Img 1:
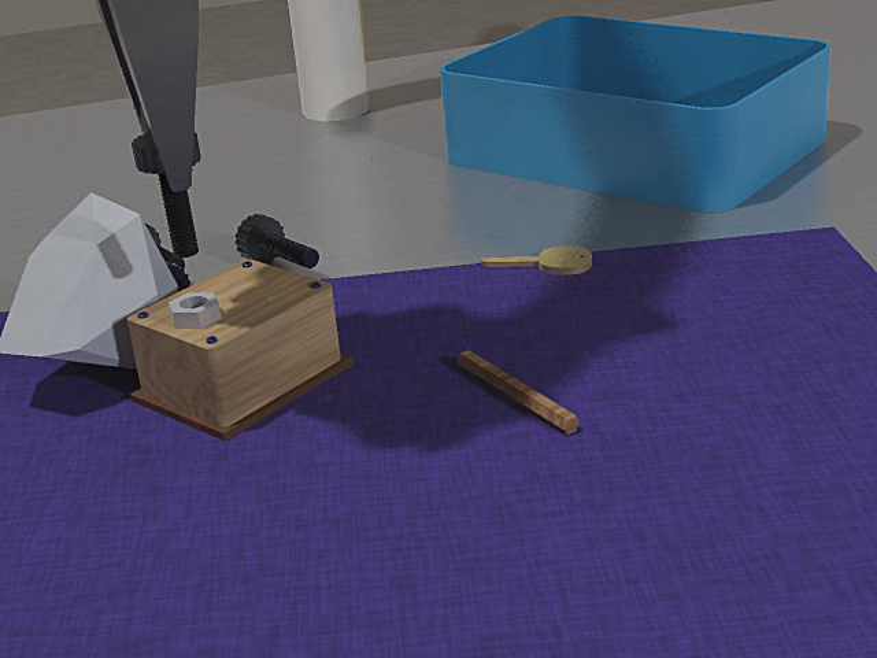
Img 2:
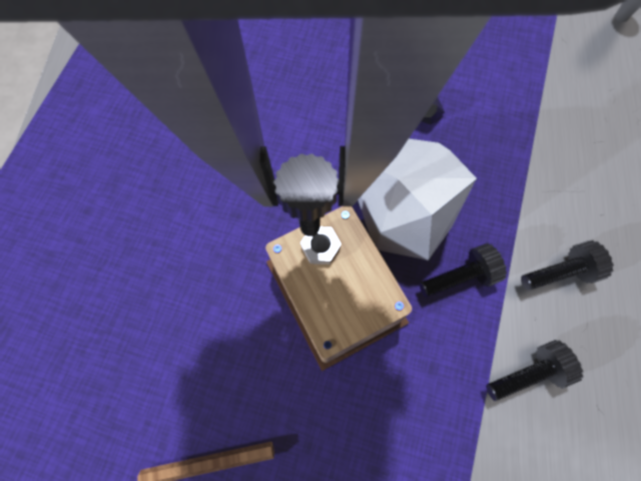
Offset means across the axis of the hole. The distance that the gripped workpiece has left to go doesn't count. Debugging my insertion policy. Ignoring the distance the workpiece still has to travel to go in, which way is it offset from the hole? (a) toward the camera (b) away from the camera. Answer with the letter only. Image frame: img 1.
a
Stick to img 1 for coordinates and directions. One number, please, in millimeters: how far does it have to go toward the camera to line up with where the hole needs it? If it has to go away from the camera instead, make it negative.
-4.6 mm
